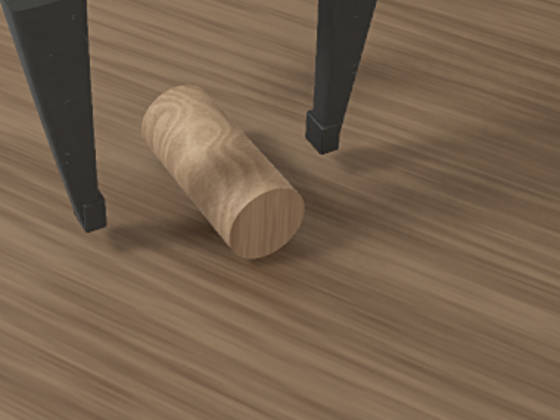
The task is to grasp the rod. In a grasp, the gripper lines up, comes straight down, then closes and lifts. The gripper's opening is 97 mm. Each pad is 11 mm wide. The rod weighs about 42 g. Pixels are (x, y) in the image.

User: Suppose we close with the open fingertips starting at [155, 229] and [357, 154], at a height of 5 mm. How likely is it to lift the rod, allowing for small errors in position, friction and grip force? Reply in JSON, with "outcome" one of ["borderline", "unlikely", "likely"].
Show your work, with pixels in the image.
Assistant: Way in: clear.
The fingers overlap it by 29 mm from their tips.
Width at the pads: 34 mm
Once gripped, the pads press on it head-on.
Weight: about 42 g
Center of mass: [219, 168], 8 mm horizontally from the middle of where it's gripped
The pads can hold that.
Answer: {"outcome": "likely"}
